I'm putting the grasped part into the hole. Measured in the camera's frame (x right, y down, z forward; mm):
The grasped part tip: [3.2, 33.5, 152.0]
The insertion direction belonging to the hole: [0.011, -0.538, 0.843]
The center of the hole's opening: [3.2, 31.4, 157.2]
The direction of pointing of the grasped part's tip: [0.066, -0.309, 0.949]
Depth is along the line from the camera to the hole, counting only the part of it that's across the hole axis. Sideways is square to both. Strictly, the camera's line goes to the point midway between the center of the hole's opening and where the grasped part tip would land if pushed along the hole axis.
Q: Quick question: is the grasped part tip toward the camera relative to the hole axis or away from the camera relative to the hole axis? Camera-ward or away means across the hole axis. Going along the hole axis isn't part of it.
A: toward
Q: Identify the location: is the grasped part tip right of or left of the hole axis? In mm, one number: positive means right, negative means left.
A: 0
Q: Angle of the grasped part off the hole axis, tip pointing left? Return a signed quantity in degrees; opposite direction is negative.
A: -3
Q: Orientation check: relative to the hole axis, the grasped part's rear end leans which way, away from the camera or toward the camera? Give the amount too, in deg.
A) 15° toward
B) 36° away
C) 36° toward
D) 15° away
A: A
